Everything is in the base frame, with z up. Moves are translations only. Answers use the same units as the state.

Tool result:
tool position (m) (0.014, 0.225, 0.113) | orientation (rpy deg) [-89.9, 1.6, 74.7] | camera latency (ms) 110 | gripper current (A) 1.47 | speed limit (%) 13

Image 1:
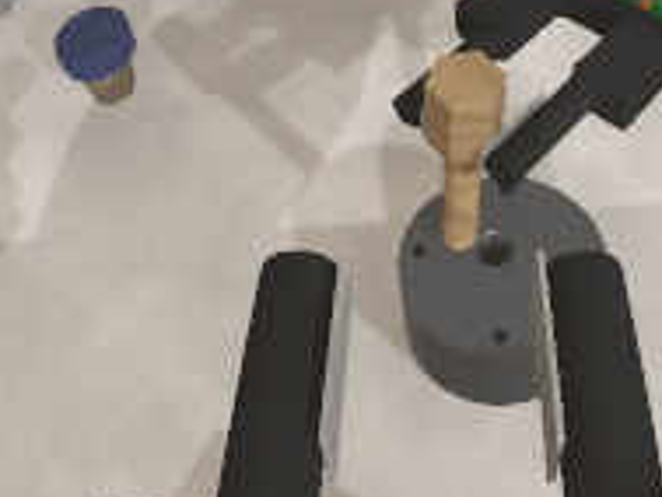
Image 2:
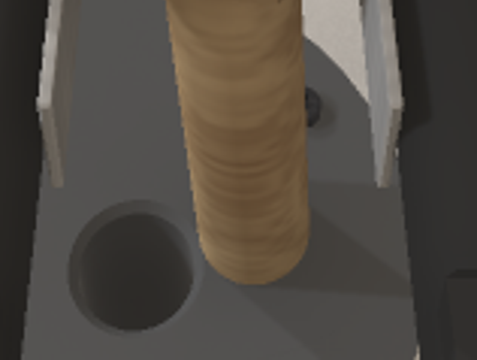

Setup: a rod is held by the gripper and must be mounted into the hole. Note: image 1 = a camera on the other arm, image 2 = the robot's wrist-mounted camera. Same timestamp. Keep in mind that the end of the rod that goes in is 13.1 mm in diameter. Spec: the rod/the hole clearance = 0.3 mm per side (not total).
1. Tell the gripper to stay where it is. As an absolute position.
(0.014, 0.225, 0.113)
